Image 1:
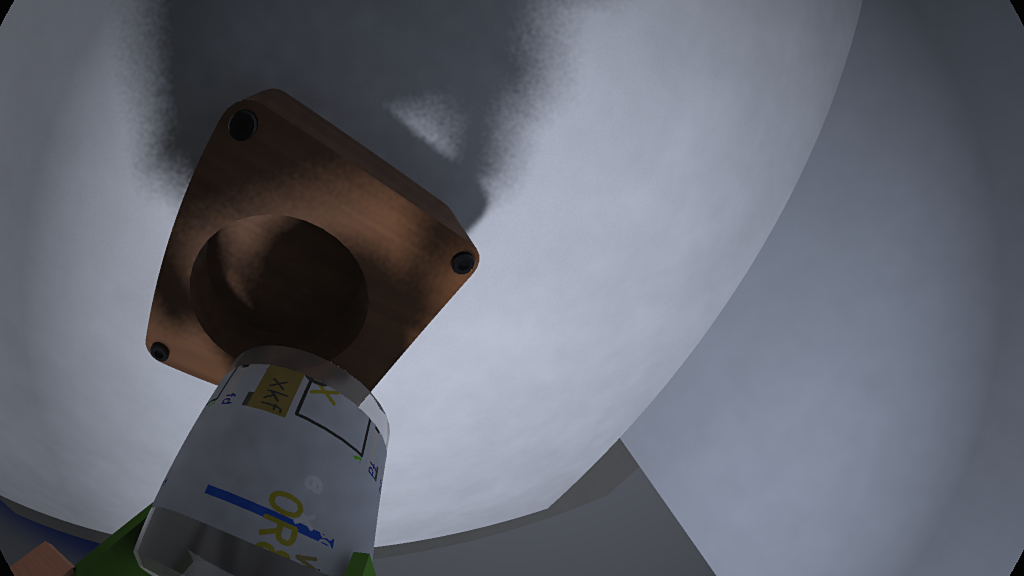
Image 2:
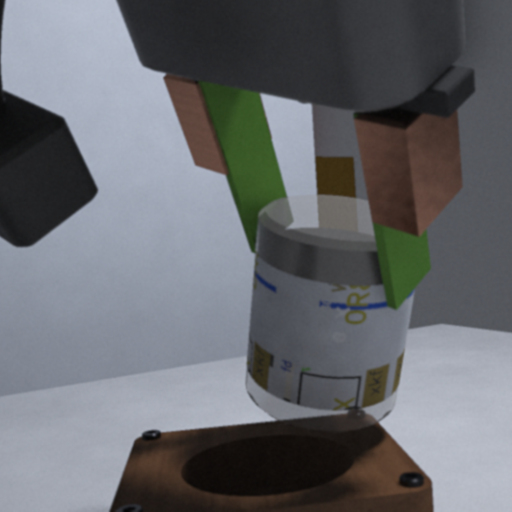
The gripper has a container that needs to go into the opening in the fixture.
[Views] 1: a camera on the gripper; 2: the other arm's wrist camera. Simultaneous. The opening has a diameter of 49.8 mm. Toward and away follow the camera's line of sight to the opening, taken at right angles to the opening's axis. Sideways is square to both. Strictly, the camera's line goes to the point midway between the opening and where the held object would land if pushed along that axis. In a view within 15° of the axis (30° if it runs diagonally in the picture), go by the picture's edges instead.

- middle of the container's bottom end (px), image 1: [307, 410]
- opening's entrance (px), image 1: [277, 304]
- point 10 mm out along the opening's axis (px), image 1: [273, 330]
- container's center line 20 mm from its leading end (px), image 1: [285, 469]
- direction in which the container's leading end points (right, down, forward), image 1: [-0.10, -0.48, 0.87]
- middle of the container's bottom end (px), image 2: [320, 391]
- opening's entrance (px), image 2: [268, 461]
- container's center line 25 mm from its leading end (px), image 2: [328, 320]
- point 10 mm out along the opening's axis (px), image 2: [266, 427]
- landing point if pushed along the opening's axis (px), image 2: [323, 436]
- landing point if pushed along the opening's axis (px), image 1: [306, 371]

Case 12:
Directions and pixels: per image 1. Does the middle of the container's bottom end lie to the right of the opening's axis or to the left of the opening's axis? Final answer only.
right

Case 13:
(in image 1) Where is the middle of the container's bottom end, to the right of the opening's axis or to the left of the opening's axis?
right

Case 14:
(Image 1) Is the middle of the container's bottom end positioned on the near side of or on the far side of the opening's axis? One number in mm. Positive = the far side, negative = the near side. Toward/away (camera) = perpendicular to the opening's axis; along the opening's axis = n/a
+24.0

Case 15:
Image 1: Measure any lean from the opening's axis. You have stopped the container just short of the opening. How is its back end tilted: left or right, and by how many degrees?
Left, 20°

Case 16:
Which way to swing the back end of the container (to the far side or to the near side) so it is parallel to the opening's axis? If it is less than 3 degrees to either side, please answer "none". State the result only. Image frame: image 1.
none
